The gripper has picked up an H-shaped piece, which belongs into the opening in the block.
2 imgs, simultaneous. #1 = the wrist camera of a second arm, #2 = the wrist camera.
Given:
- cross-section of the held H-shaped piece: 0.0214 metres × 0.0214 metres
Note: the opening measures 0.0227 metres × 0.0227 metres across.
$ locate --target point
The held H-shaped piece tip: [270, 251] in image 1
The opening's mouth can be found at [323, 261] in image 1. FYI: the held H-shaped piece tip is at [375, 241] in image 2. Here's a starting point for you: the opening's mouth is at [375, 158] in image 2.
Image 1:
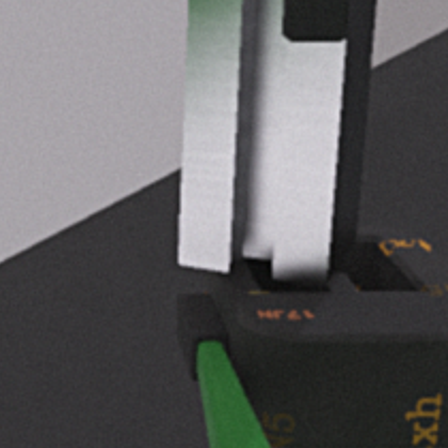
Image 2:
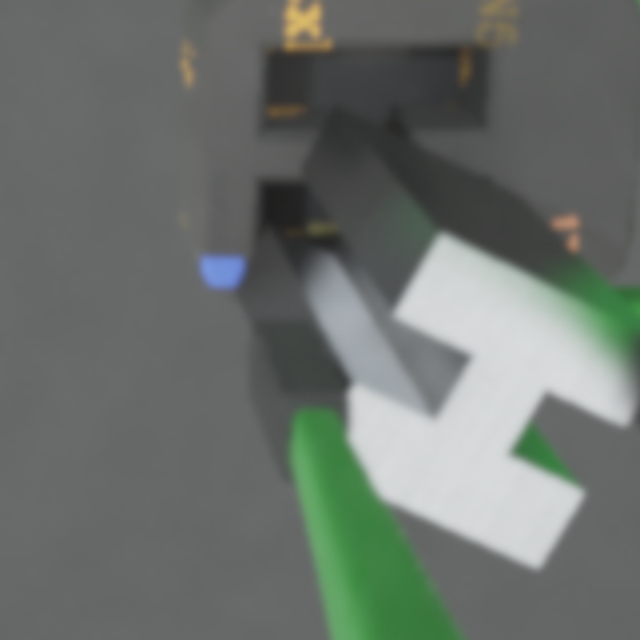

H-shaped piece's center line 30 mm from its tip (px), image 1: [282, 53]
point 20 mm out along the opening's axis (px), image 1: [333, 133]
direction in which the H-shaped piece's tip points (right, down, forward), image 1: [0.01, 0.95, 0.32]
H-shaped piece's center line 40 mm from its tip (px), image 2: [476, 384]
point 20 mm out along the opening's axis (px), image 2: [420, 214]
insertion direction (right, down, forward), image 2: [-0.03, -0.26, 0.96]
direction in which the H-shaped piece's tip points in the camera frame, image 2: [-0.03, -0.26, 0.96]
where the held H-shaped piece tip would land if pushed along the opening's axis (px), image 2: [372, 236]
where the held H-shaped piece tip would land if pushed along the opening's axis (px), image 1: [269, 262]

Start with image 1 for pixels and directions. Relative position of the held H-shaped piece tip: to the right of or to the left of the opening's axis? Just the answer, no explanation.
left

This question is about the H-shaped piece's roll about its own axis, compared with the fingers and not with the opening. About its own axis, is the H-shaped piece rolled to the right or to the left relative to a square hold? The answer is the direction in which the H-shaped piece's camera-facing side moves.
left

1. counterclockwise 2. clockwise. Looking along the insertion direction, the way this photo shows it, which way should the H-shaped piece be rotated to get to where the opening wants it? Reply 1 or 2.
1

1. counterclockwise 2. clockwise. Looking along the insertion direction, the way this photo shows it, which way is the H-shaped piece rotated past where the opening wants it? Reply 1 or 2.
2

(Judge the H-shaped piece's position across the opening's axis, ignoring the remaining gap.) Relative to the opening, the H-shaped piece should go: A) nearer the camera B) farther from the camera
B

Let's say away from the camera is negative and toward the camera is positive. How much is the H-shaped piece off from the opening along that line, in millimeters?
+2.1 mm
